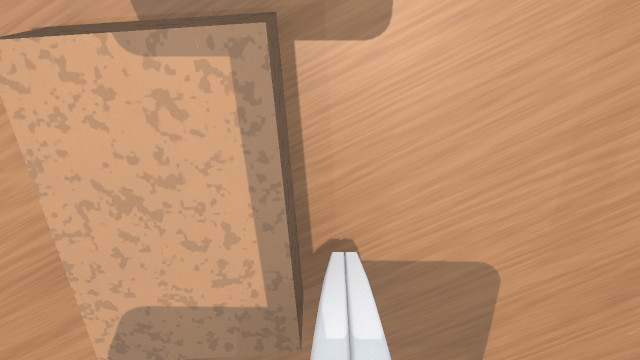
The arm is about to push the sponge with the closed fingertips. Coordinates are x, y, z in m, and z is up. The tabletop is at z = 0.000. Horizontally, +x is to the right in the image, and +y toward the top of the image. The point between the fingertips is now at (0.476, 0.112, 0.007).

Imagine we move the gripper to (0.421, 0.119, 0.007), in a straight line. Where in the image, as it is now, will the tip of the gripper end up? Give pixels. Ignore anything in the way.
(180, 243)

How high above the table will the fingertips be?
0.007 m

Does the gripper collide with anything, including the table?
Yes

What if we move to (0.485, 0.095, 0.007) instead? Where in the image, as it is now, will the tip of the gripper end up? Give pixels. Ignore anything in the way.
(367, 299)
